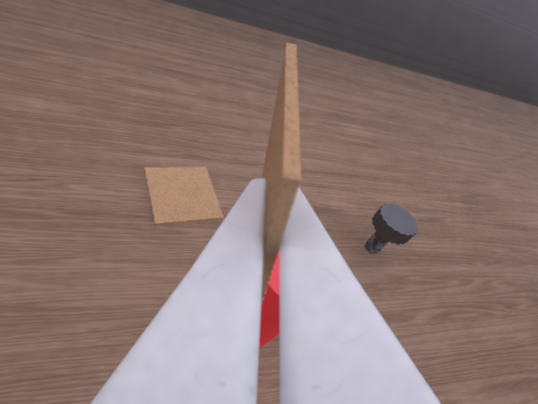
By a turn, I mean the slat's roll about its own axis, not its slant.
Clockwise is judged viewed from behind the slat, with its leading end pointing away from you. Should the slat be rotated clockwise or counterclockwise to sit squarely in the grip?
counterclockwise

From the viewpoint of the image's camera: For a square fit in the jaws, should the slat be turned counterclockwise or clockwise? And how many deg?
counterclockwise, 8°

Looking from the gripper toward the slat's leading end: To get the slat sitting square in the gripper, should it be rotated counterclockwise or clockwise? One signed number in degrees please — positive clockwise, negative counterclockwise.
-8
